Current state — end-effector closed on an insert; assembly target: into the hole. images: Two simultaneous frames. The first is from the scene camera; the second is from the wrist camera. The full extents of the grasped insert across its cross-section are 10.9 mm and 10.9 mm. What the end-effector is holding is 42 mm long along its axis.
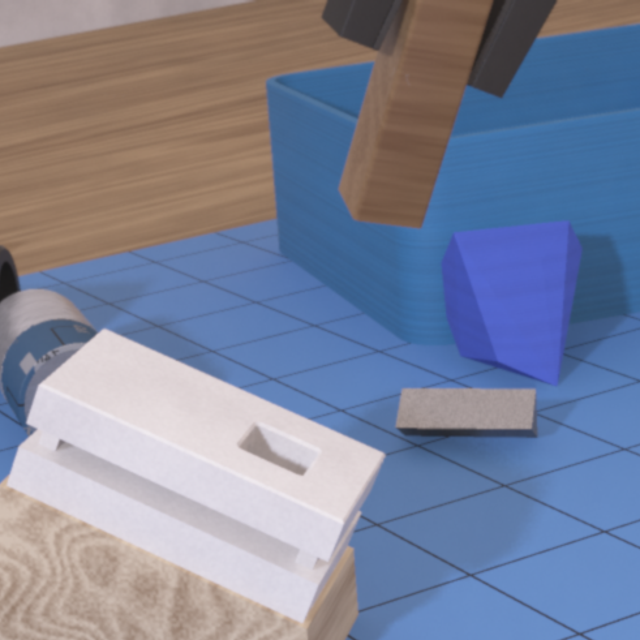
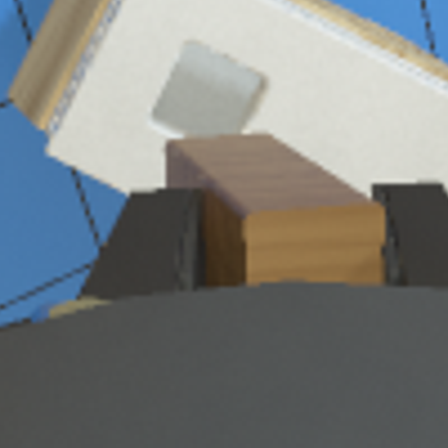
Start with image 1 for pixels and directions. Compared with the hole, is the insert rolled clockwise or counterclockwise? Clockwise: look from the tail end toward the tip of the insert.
counterclockwise
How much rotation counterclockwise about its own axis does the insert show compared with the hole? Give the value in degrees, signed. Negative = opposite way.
29
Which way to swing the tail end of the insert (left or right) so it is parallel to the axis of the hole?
right
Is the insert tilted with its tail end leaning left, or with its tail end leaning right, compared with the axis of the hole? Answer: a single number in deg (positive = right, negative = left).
-4
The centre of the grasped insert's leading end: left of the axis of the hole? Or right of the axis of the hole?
right
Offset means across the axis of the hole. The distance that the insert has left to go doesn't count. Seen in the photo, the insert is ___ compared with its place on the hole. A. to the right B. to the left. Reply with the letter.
A
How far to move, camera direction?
1.6 mm toward the camera.
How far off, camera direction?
1.6 mm too far from the camera.
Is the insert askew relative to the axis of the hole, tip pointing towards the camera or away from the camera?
away
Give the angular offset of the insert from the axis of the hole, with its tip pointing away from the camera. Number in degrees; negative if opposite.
6
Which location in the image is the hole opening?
(279, 448)
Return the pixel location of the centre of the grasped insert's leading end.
(379, 207)
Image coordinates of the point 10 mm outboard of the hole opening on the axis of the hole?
(300, 394)
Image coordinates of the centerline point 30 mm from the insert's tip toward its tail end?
(435, 21)
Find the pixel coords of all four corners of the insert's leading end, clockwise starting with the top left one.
(337, 187), (404, 195), (423, 229), (353, 220)
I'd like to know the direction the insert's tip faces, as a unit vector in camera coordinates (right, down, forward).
[-0.20, 0.84, 0.51]
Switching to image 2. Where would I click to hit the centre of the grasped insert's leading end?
(221, 190)
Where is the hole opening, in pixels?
(208, 101)
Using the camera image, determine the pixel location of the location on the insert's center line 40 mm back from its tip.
(312, 273)
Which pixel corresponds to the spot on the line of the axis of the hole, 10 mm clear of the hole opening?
(213, 116)
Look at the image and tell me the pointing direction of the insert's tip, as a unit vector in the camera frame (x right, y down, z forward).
[-0.21, -0.11, 0.97]
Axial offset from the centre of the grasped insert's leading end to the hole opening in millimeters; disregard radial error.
42.6 mm
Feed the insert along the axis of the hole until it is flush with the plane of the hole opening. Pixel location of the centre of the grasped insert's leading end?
(196, 111)
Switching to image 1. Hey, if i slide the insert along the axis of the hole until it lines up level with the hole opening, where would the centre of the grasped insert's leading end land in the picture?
(286, 446)
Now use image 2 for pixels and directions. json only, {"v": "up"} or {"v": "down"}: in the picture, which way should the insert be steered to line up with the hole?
{"v": "up"}
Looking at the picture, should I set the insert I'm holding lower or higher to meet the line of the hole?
higher
